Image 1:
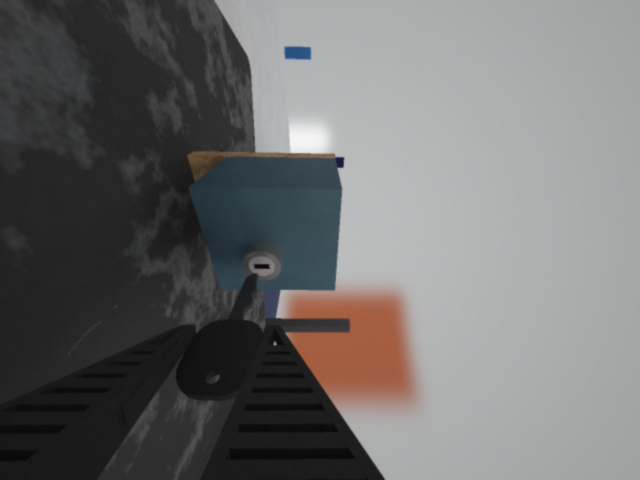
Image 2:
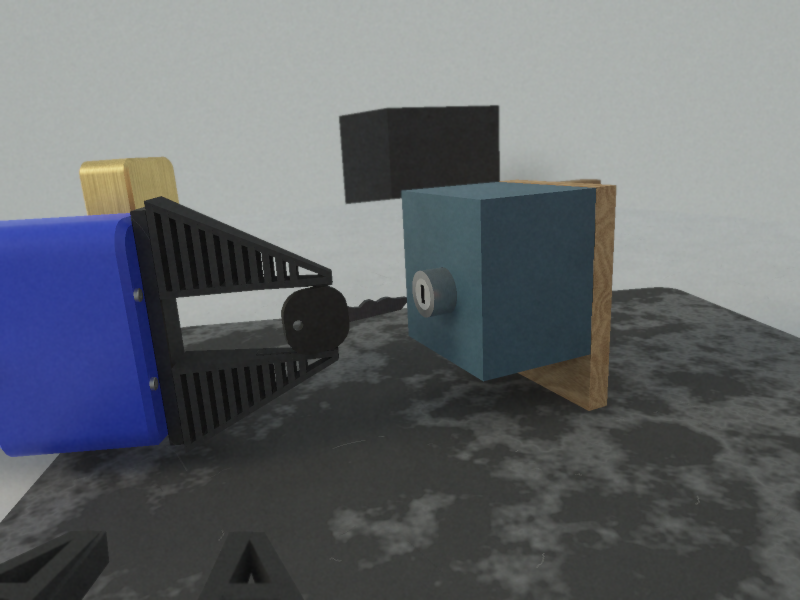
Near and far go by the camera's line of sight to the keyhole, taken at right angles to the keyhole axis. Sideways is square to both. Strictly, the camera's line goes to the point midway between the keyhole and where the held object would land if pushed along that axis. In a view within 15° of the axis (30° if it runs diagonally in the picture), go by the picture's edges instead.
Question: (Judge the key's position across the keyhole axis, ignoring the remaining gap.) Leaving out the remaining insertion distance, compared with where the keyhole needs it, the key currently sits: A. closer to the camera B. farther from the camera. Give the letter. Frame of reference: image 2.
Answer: B
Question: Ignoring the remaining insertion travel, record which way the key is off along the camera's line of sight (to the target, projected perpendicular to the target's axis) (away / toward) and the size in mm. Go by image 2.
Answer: Away, 1.3 mm
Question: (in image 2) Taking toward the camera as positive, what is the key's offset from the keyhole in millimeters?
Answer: -1.3 mm
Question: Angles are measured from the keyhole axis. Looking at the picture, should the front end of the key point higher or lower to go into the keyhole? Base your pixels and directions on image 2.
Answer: lower
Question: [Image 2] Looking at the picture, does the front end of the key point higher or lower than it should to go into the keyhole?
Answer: higher
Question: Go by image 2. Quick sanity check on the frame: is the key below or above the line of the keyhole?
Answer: Below
